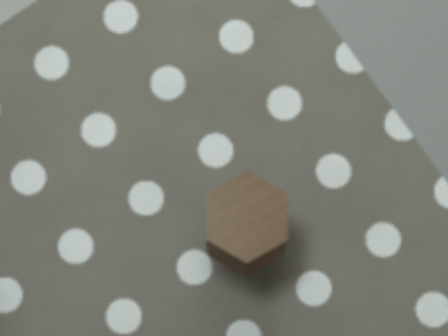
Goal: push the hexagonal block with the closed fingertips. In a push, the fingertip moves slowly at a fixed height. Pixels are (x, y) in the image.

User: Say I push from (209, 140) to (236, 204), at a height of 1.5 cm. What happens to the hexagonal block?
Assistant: It slides along with almost no turn.
